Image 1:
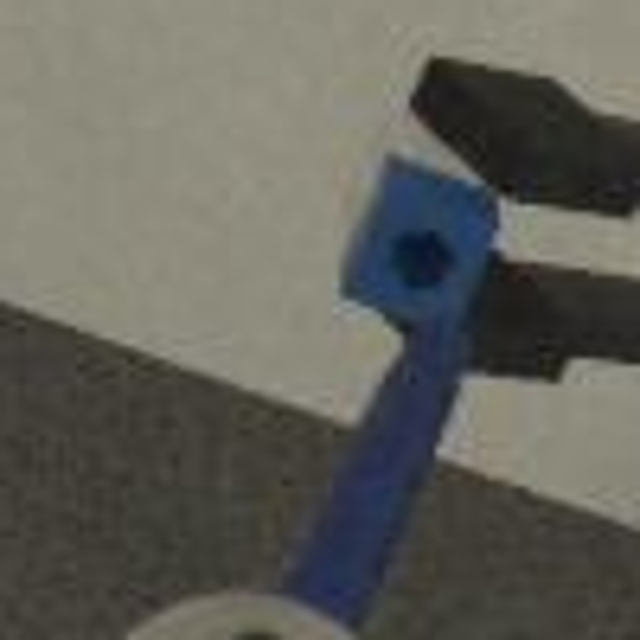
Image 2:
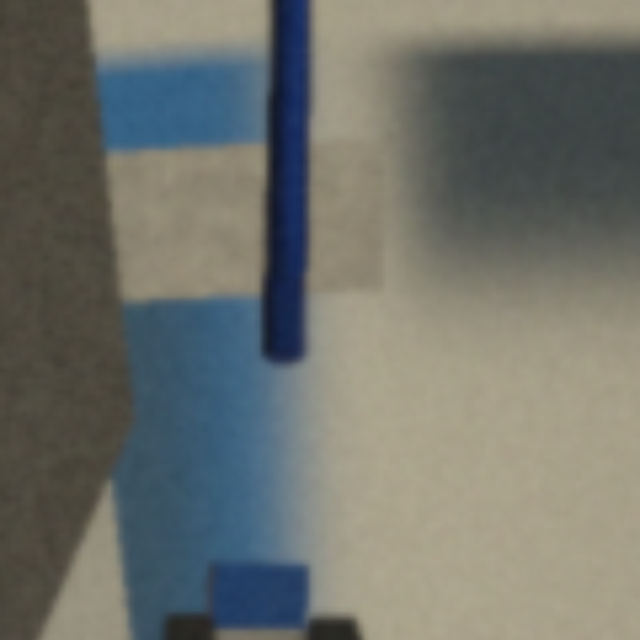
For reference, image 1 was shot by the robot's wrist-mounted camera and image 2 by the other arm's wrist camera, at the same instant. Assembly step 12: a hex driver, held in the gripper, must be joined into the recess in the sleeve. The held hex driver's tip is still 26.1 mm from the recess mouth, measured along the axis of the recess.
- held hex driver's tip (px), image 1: (439, 347)
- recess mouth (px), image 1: (420, 261)
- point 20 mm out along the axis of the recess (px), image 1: (424, 349)
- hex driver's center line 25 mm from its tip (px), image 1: (392, 445)
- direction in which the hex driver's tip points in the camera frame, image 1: [0.14, -0.15, 0.98]
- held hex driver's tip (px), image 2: (282, 359)
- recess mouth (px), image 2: (256, 563)
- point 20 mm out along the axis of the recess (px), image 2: (259, 406)
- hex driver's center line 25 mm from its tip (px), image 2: (287, 183)
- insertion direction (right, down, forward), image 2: [-0.02, 1.00, -0.01]
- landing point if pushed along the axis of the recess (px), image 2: (280, 563)
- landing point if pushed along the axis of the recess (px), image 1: (432, 231)

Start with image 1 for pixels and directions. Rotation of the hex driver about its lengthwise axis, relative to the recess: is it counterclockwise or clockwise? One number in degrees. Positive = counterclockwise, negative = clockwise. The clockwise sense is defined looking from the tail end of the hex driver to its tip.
-3

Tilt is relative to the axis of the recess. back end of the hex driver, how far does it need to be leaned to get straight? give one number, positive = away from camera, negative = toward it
+7°

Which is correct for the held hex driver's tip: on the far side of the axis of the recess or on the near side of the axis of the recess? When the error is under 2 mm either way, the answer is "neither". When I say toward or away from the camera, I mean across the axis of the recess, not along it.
near side

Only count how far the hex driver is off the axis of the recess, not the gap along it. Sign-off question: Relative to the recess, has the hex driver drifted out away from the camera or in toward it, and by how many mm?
In toward the camera, 2.8 mm

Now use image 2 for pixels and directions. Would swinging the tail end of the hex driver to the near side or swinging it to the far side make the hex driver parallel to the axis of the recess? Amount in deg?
near side, 11 degrees

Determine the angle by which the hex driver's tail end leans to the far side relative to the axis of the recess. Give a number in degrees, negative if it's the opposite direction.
11
